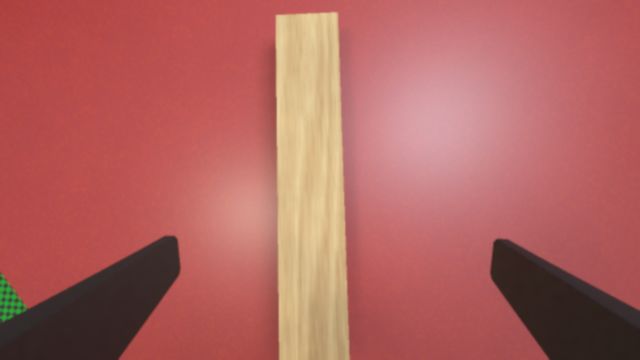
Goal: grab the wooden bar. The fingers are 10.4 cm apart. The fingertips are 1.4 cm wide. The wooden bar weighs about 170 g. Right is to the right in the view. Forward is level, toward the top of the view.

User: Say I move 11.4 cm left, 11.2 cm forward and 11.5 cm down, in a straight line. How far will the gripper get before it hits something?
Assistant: All the way
